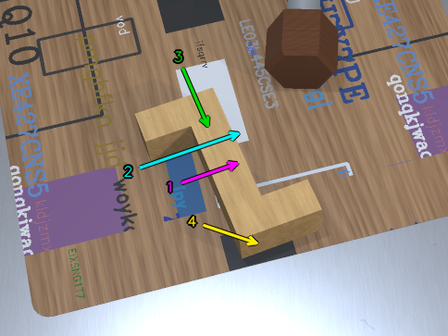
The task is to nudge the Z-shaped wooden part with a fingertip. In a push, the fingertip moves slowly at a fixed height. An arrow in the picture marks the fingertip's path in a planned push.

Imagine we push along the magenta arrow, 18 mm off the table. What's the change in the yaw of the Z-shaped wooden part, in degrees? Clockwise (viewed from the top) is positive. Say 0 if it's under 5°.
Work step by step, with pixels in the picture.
The push goes from (182, 182) to (236, 163).
In the picture, it goes mostly right.
The center of mass is at (227, 170).
The push's line passes through the center of mass.
Pushing right, through the center of mass, slides it with almost no turn.
Answer: 0
